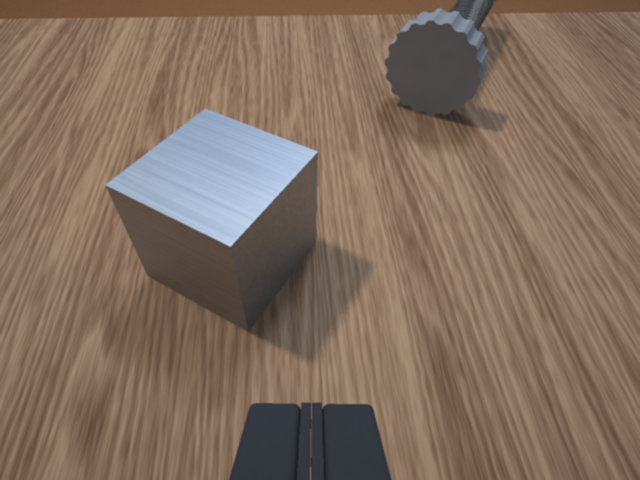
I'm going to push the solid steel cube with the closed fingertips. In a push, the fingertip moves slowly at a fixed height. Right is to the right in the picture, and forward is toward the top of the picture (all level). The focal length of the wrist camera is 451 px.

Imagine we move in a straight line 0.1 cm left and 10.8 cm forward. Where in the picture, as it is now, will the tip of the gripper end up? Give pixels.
(311, 148)

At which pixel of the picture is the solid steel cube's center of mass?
(226, 218)

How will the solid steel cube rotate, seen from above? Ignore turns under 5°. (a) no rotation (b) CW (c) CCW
c

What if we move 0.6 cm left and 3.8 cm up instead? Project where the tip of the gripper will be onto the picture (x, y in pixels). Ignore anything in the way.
(277, 375)

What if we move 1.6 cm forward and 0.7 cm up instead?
(311, 364)

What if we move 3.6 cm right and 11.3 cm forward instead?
(405, 141)

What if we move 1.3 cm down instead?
(310, 459)

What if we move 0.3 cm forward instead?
(311, 429)
